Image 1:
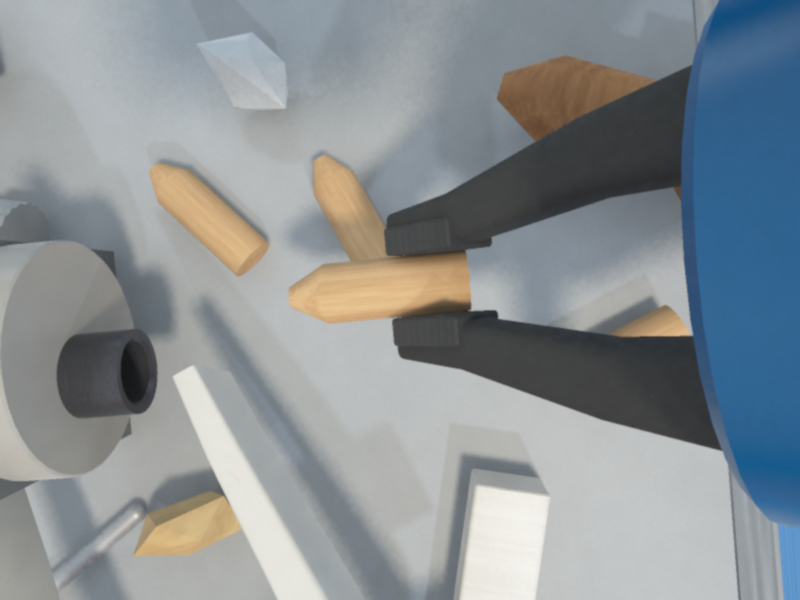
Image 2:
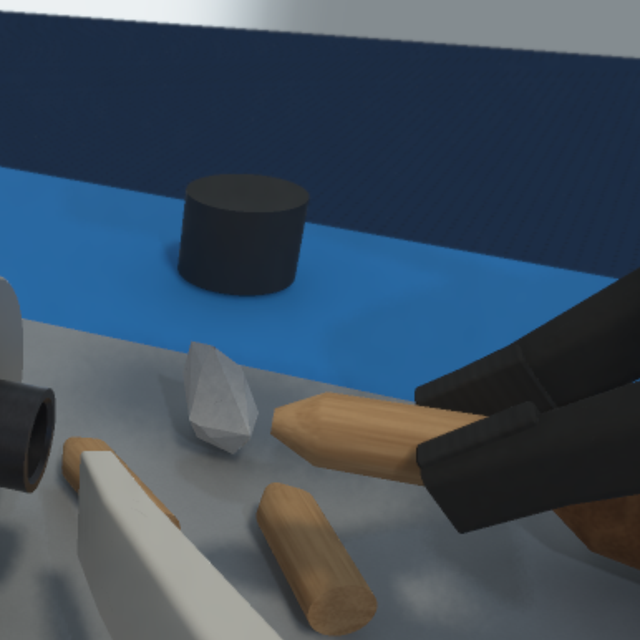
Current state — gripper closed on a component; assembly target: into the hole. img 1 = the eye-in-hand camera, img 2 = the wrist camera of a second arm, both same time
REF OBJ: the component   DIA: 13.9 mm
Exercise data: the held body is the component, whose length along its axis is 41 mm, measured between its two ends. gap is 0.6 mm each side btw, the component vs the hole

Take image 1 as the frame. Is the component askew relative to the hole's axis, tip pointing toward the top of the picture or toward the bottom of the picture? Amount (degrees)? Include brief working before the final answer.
Tip at (291, 297)
30 mm back along its center line: (419, 284)
If it were straight, that would be at (419, 285)
The difference has a component of 1.1 px toward the top of the picture
At about 4.35 px/mm, that's 1.1 / 4.35 = 0.3 mm
Its rear end leans asin(0.3 / 30) = 1° that way, so its tip points toward the bottom of the picture
Answer: down, 1°
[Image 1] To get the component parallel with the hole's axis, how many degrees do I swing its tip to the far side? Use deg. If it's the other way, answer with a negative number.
0
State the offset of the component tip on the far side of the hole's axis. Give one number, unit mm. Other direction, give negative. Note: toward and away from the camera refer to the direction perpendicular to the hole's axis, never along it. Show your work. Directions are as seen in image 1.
Image 1: tip at (291, 297), hole at (138, 371)
Image 2: tip at (272, 421), hole at (40, 440)
Let g be the gap along the axis, d the offset away from image 1's camera, and s the offset downward in image 1
s ≈ -14.4 mm
In image 1 it looks 33.3 mm out along the axis: 0.89 g + 0.45 d + 0.02 s = 33.3
In image 2 it looks -12.2 mm across the axis (down is positive): 0.85 d + 0.53 s = -12.2
Solving: g = 40.5 mm, d = -5.4 mm
Answer: -5.4
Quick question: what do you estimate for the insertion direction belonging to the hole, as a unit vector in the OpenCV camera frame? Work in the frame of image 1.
[-0.99, 0.09, 0.05]
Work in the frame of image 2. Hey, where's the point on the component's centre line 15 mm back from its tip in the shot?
(360, 435)
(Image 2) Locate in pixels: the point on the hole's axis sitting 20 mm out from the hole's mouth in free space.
(144, 462)
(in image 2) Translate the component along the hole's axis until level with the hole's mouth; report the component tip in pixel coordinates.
(62, 383)
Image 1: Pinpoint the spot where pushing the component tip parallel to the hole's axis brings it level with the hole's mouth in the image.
(122, 312)
